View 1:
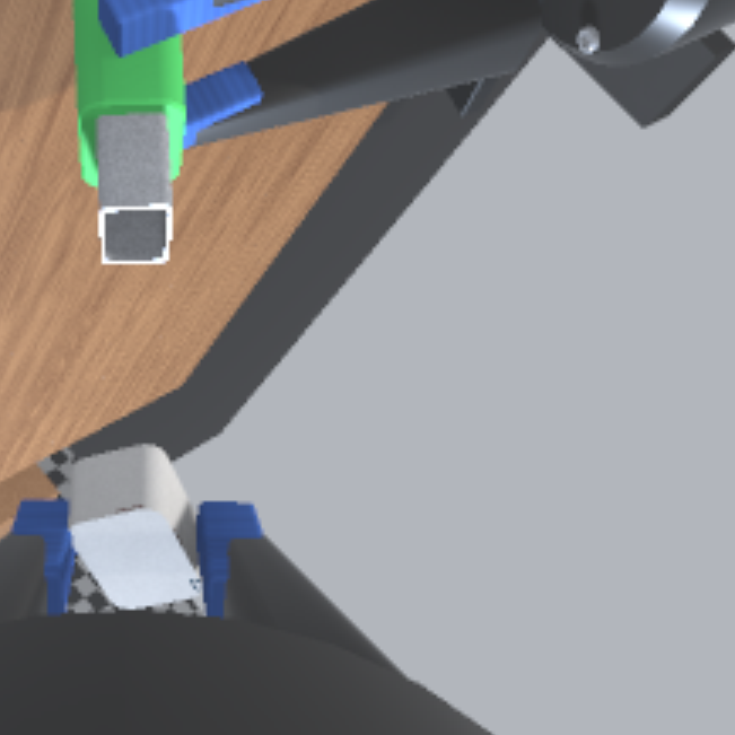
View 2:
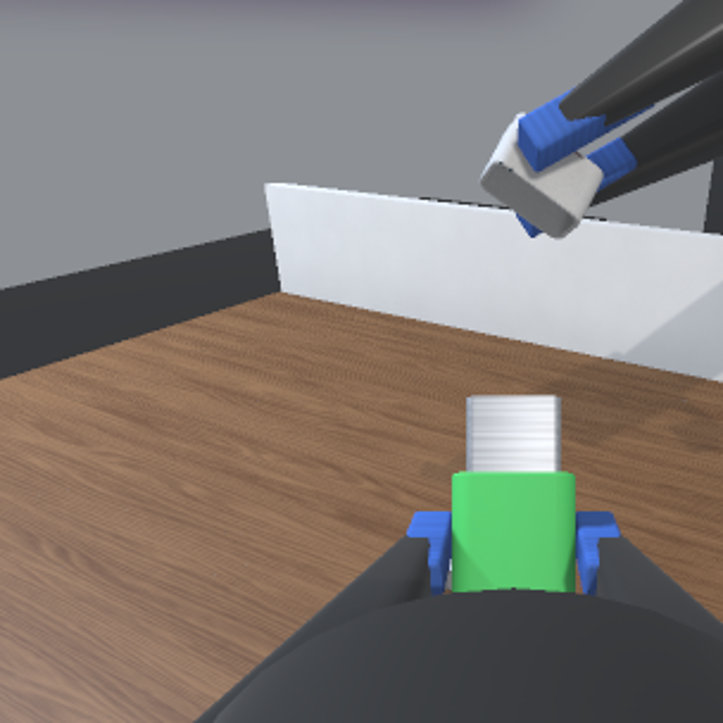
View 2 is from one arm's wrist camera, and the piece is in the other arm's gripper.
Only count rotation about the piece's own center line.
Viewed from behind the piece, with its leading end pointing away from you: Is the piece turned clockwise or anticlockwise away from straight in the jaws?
anticlockwise
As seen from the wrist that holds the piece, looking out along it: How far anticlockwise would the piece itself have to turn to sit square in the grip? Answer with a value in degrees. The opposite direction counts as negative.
-21
